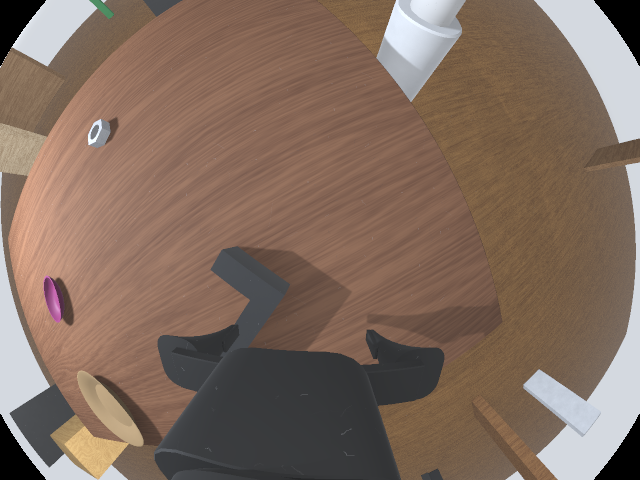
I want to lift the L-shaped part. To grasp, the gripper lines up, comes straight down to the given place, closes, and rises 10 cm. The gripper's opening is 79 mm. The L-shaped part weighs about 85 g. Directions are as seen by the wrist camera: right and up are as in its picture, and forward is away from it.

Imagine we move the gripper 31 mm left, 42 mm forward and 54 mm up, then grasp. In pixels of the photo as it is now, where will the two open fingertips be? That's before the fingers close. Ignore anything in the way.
(218, 242) and (316, 244)

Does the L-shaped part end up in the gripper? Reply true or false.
false

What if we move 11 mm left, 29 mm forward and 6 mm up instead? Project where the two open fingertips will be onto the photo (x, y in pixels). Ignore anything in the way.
(237, 307) and (343, 312)

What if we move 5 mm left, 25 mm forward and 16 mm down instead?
(245, 336) and (351, 340)

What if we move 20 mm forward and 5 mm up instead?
(247, 312) and (360, 315)

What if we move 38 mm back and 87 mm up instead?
(207, 171) and (386, 171)

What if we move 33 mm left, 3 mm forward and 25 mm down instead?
(201, 354) and (312, 366)
